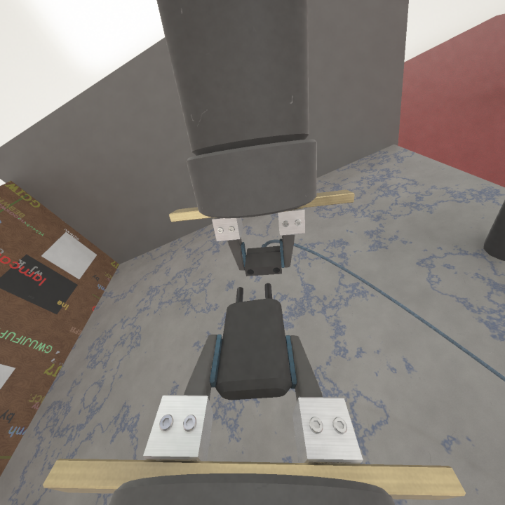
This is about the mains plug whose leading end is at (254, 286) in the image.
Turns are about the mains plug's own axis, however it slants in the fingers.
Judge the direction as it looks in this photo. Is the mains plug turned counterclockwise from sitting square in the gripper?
Yes
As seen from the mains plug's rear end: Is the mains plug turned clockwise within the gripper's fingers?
No
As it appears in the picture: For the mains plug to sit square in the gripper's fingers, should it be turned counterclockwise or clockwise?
Clockwise
